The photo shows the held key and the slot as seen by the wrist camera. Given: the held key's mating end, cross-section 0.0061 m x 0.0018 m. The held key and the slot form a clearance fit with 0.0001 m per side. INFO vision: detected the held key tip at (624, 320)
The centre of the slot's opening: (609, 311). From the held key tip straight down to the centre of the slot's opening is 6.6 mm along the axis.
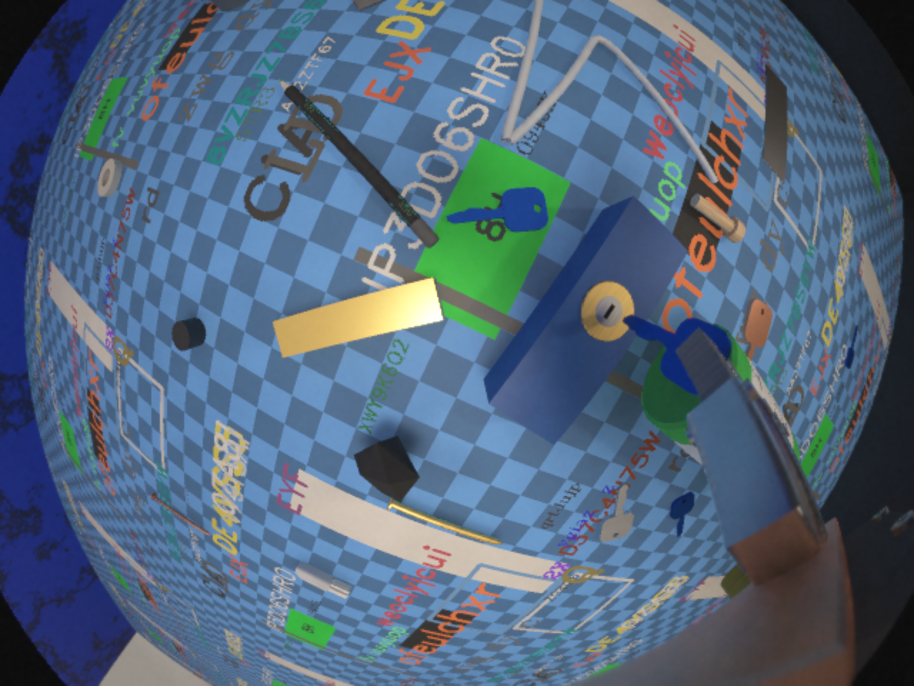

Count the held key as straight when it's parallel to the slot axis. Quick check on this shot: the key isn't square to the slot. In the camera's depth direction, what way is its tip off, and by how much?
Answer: Toward the camera, 13°

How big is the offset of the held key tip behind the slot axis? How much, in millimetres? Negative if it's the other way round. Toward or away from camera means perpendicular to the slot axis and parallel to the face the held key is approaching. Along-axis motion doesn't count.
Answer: 3.9

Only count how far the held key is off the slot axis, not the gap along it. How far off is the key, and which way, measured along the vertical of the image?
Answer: 1.6 mm toward the bottom

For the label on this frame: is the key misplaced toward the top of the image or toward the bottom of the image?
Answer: Bottom

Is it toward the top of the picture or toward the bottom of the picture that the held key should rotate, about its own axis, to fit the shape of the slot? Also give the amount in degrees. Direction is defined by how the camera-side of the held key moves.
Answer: 9° up

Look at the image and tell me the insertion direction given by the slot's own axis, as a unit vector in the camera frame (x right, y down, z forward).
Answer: [0.01, -0.20, 0.98]

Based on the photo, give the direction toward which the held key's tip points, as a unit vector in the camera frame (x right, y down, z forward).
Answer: [-0.19, -0.34, 0.92]

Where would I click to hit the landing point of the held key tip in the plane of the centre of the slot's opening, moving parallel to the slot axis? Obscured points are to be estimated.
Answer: (616, 318)
